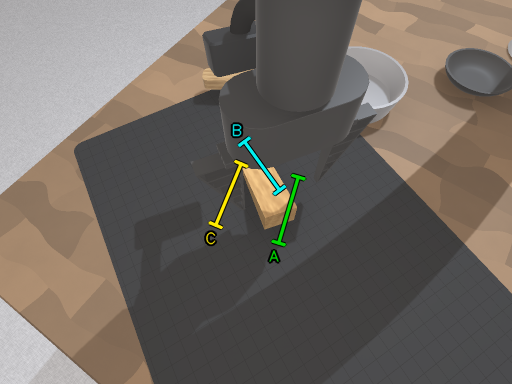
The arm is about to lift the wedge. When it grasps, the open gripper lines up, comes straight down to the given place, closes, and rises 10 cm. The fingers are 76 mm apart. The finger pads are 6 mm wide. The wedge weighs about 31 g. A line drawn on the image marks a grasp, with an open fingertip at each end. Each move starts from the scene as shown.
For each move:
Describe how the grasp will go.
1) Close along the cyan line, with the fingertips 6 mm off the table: A finger hits the wedge on the way in.
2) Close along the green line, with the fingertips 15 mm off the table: It slips out as the fingers close.
